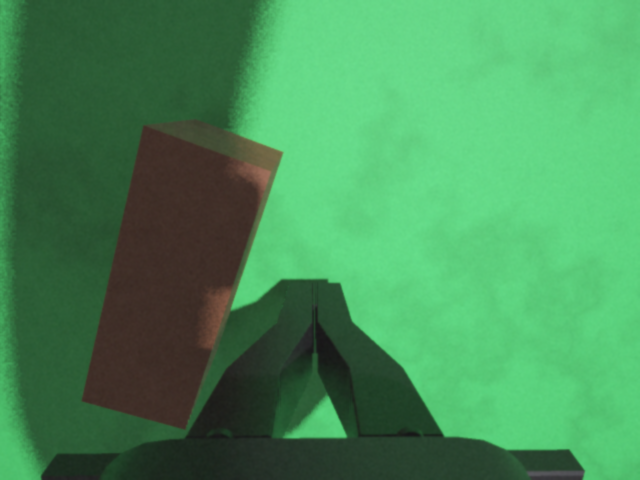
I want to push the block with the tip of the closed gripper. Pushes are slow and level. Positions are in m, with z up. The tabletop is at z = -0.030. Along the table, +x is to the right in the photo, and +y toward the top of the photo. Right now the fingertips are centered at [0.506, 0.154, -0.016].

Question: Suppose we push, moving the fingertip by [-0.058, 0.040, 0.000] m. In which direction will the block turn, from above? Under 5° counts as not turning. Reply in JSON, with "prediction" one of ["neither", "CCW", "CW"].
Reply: {"prediction": "CCW"}

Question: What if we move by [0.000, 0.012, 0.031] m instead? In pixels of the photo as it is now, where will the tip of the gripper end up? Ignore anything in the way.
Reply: [314, 318]
